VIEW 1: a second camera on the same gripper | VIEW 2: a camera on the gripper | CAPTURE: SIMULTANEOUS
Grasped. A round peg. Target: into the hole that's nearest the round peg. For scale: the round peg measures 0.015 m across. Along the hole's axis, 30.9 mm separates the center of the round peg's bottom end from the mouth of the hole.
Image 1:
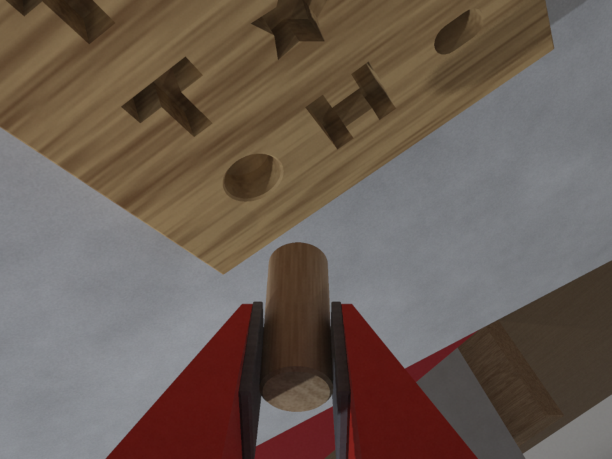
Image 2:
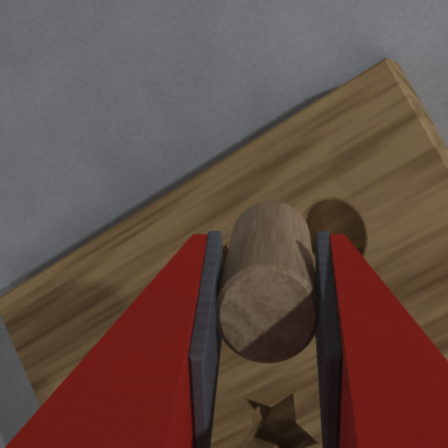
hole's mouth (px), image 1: (253, 178)
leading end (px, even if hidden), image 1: (298, 263)
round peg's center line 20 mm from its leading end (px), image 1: (297, 322)
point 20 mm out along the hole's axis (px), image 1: (275, 228)
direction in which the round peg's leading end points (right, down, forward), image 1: [0.00, -0.63, 0.78]
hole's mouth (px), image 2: (329, 236)
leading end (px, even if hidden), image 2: (270, 238)
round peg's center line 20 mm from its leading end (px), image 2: (269, 272)
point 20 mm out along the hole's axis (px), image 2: (300, 246)
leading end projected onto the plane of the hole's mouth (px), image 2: (319, 224)
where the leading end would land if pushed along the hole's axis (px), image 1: (261, 183)
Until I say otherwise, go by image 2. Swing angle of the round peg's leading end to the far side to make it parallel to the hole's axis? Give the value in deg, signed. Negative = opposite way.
-16
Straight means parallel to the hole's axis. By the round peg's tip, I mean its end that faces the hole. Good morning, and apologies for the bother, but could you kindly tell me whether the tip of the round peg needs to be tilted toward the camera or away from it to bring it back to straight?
Toward
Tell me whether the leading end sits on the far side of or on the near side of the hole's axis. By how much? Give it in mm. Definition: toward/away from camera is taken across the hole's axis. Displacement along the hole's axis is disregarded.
far side, 1.3 mm
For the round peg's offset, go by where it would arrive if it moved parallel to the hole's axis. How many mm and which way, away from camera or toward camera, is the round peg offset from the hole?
1.3 mm away from the camera.
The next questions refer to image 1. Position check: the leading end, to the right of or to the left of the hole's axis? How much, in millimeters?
right, 1.5 mm
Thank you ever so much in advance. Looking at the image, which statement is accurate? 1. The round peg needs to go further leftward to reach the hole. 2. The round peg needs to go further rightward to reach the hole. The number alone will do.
1
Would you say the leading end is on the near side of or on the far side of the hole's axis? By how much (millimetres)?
far side, 3.1 mm
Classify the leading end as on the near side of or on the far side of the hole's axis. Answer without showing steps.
far side
